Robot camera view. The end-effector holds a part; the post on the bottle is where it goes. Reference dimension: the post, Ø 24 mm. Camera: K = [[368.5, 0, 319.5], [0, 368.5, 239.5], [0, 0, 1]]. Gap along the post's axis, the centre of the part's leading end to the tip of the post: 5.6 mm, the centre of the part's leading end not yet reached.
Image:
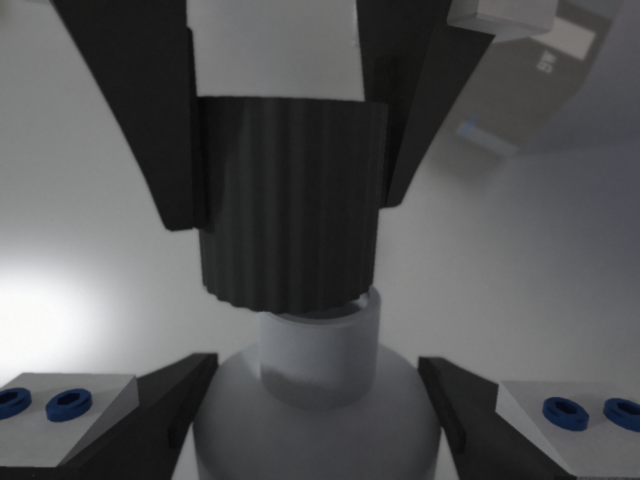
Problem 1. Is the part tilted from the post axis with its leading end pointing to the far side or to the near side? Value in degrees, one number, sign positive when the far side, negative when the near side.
0
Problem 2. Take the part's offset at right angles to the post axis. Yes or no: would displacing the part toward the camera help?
No
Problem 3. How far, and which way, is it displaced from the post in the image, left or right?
5.6 mm left
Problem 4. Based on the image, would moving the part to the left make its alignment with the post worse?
Yes
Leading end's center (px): [289, 272]
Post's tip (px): [319, 292]
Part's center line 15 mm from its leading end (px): [289, 190]
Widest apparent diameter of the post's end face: 120 px
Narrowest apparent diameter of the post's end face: 55 px
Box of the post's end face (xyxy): [259, 269, 379, 324]
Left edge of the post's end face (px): [259, 293]
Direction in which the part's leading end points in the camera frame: [-0.03, 0.95, 0.31]
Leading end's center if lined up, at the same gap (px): [319, 266]
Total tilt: 1 degree
